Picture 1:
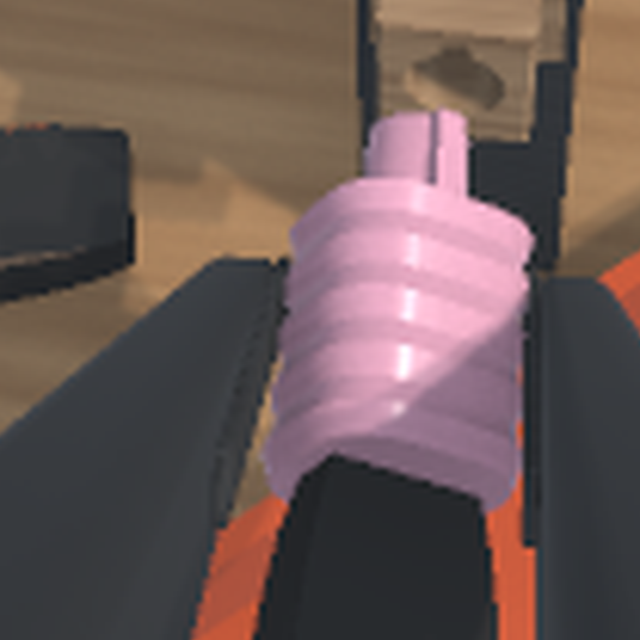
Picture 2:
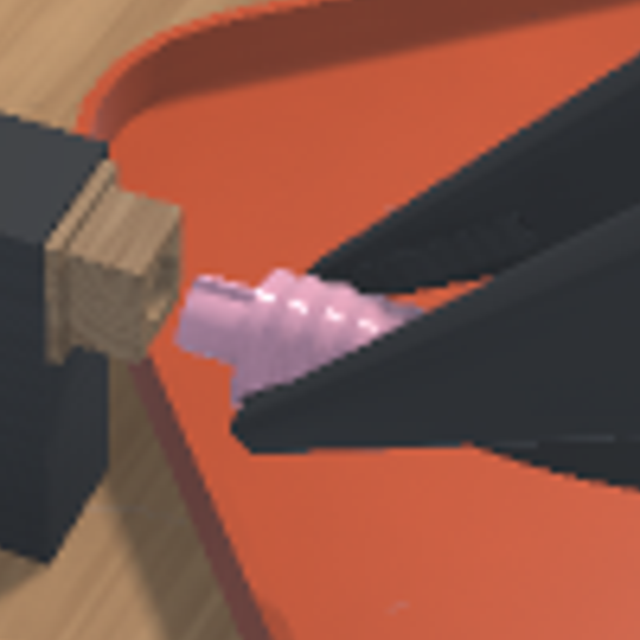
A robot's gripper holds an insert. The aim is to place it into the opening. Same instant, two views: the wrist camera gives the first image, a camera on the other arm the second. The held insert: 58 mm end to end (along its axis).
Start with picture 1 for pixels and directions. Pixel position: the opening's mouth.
(454, 85)
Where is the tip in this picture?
(419, 138)
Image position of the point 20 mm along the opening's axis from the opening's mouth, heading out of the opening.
(422, 329)
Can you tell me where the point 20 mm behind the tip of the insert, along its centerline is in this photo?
(397, 395)
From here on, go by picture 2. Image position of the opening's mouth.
(162, 287)
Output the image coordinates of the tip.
(187, 316)
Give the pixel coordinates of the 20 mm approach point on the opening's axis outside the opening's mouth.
(324, 336)
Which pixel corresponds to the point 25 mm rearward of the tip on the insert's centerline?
(397, 376)
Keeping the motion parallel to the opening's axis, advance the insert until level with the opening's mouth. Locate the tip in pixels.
(154, 306)
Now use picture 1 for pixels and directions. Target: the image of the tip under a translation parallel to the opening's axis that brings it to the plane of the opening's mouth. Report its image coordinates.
(426, 91)
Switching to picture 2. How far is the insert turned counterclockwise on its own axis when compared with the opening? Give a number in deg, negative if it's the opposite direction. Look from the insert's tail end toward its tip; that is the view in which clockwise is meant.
-30
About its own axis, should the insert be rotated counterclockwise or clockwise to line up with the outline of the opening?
Counterclockwise
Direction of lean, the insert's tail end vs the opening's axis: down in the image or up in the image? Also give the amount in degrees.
1° up
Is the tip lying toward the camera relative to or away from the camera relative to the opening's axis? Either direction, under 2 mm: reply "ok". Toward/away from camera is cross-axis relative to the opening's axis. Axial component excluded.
ok
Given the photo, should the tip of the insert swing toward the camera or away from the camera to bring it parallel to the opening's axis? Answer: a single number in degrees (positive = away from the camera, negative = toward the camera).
3
